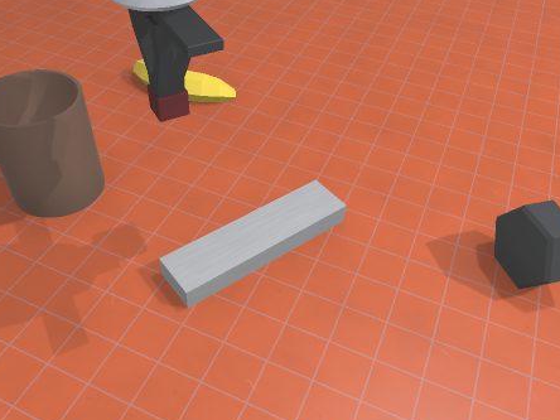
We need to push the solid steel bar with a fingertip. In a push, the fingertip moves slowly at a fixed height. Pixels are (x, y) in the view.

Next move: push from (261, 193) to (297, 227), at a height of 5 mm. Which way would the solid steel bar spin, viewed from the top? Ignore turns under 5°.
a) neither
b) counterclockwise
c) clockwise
c
